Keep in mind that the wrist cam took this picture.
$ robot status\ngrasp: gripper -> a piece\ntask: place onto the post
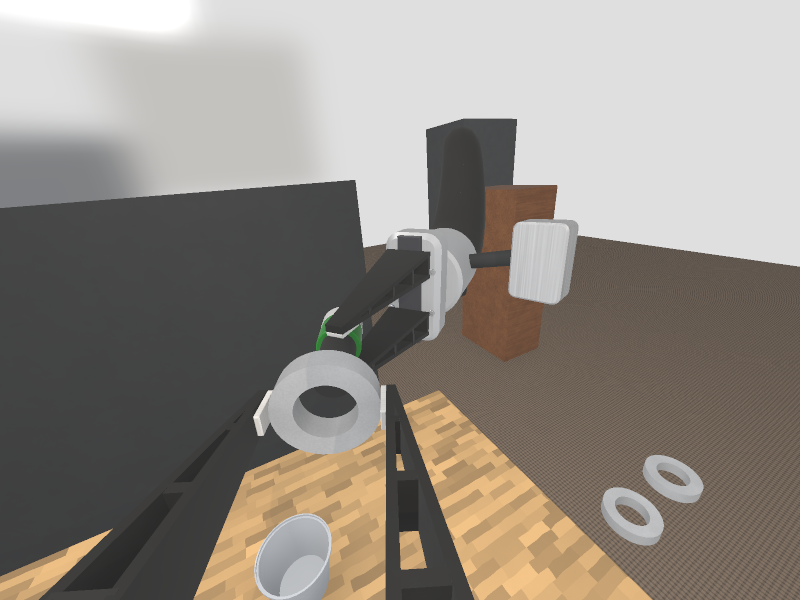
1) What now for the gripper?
Move the piece 5.7 mm nearer to the camera. Then slide it straight on.
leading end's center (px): [329, 394]
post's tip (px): [332, 380]
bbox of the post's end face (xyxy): [311, 362, 353, 397]
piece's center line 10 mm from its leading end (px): [326, 409]
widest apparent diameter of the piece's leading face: 104 px
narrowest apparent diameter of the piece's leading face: 84 px
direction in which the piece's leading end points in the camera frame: [-0.09, -0.36, 0.93]
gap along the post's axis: 2.2 mm
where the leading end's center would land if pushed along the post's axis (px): [329, 391]
